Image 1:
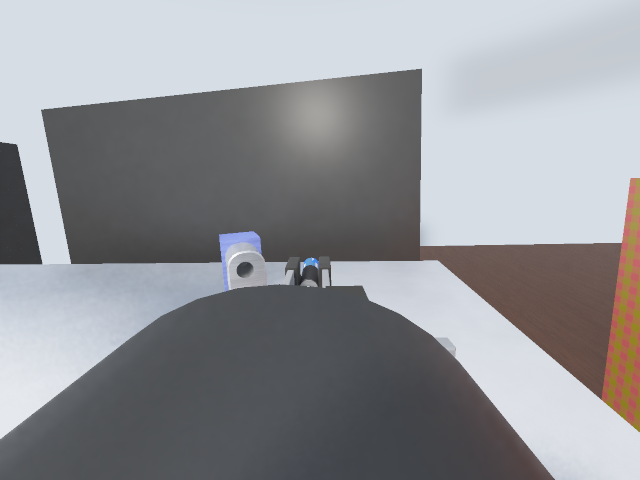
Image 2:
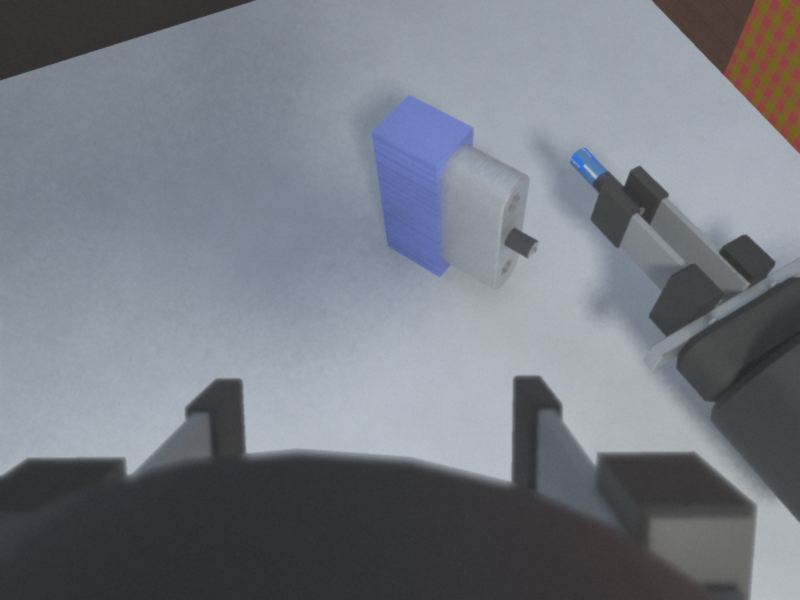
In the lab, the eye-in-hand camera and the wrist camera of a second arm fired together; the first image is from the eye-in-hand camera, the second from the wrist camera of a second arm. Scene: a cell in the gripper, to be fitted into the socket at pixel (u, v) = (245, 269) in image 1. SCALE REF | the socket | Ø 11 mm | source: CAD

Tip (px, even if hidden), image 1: [311, 264]
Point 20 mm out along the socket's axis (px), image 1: [248, 278]
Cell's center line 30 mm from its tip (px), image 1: [309, 279]
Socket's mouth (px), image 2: [514, 202]
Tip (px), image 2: [578, 155]
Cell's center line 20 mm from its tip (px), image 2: [603, 182]
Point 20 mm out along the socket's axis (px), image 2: [550, 222]
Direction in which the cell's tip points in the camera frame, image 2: [-0.51, -0.74, 0.44]
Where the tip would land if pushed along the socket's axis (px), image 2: [561, 147]
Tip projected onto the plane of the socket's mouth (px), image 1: [307, 261]
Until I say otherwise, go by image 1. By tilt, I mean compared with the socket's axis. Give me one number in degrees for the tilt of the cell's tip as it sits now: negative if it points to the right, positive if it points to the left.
-21°
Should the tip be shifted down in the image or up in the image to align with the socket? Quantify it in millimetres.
Down, 1.4 mm
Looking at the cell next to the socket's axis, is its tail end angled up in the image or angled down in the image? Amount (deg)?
Down, 1°
